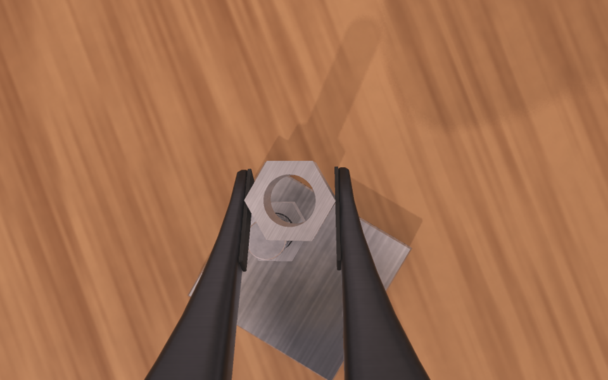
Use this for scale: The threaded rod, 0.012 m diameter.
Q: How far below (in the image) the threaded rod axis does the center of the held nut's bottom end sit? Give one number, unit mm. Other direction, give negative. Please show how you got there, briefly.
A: Leading end at [294, 199], threaded rod at [265, 239]
Gap along the axis ≈ 9.6 mm
Pushed straight on, it lands at [297, 198]
Its miss has a component of 41.7 px toward the top of the picture
Scale that way ≈ 3.55 px/mm
Offset = 41.7 / 3.55 = 11.7 mm
Answer: -11.7
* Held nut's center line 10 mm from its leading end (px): [289, 200]
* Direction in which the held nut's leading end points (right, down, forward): [0.10, -0.01, 0.99]
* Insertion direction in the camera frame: [0.06, -0.01, 1.00]
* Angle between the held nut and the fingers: 55 degrees
